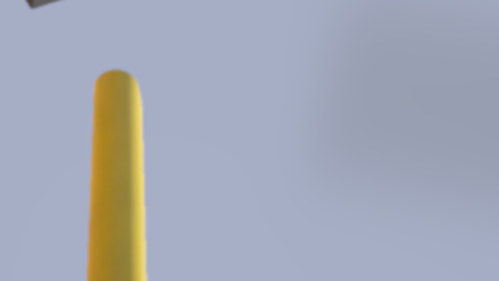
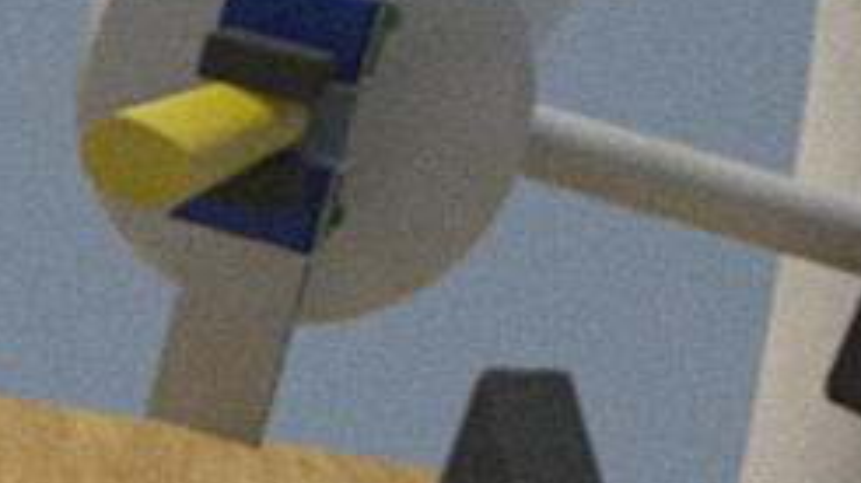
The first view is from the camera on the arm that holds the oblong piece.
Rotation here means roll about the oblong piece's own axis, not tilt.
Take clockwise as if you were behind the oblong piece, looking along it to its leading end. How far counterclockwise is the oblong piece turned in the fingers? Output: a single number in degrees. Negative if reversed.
+12

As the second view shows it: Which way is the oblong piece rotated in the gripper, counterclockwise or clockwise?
Clockwise
